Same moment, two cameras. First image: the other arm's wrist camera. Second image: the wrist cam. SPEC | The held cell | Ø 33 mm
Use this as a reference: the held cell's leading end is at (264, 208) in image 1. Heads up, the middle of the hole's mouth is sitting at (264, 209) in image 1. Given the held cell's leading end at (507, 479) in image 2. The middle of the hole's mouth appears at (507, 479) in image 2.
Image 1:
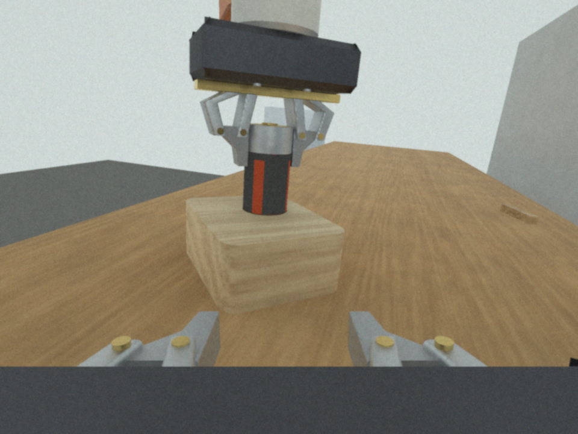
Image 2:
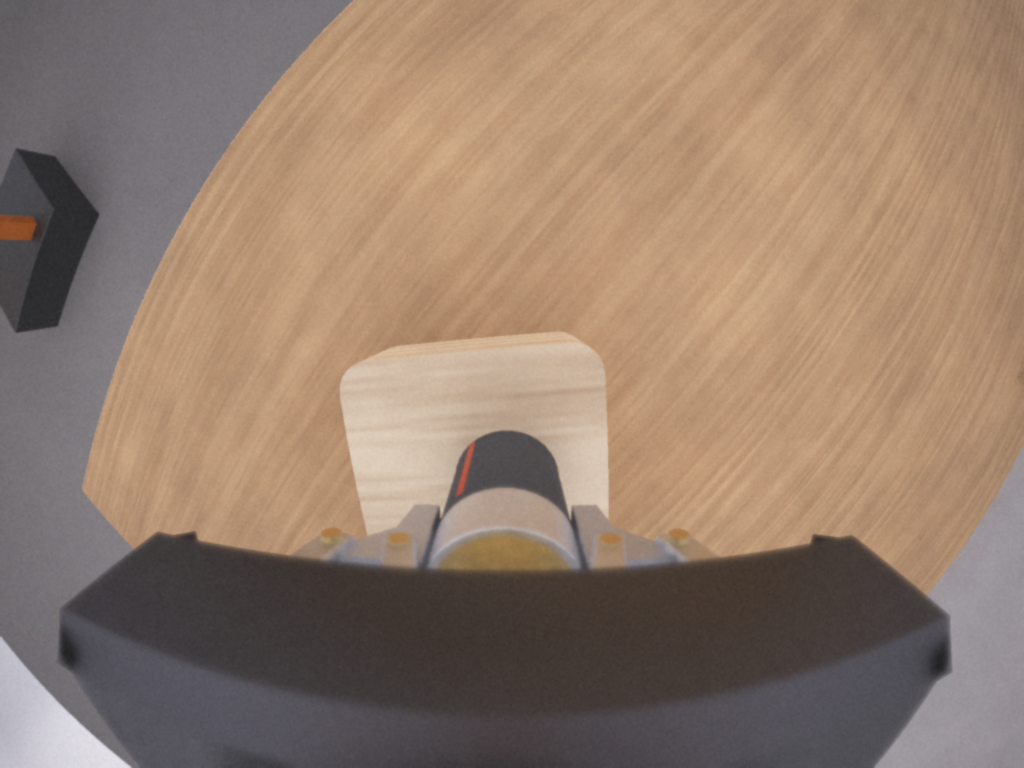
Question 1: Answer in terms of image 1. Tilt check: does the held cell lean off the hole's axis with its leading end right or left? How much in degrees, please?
0.0 deg
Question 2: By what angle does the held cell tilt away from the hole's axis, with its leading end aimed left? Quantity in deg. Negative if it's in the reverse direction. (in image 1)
0.0
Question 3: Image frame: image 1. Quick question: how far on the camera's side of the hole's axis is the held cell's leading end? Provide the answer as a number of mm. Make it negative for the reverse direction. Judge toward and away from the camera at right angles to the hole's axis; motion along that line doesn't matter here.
0
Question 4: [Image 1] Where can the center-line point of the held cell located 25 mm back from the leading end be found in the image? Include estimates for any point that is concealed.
(266, 175)
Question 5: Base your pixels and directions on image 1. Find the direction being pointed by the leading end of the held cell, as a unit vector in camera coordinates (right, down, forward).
[-0.08, 0.95, 0.29]
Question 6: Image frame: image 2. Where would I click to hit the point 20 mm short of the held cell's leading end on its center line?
(506, 507)
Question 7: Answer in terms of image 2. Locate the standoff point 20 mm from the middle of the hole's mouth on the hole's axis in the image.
(506, 507)
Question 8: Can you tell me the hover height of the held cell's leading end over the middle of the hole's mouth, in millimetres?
0
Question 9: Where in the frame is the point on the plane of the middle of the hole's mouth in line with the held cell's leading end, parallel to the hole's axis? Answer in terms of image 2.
(507, 479)
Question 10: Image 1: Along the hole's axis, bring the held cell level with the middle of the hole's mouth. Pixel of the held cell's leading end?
(264, 208)
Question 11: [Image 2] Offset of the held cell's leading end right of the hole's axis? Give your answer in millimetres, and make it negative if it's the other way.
0
